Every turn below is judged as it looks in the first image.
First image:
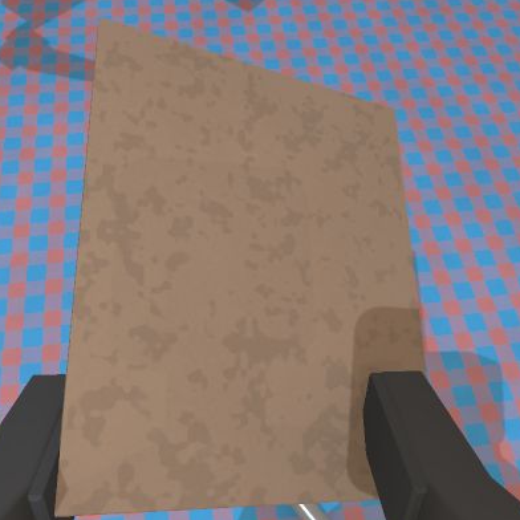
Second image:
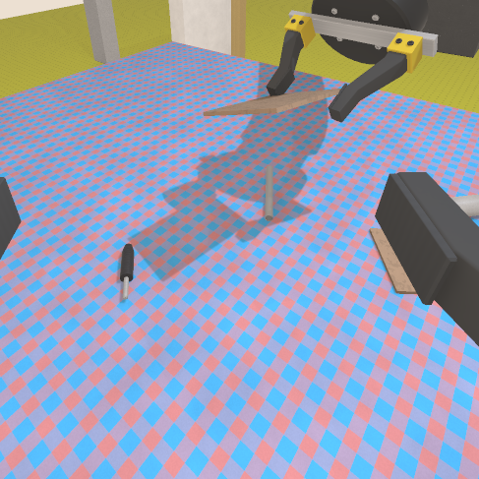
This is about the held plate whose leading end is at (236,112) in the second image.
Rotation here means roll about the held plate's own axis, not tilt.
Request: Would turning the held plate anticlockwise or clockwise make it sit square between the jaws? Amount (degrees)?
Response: Anticlockwise, 21°
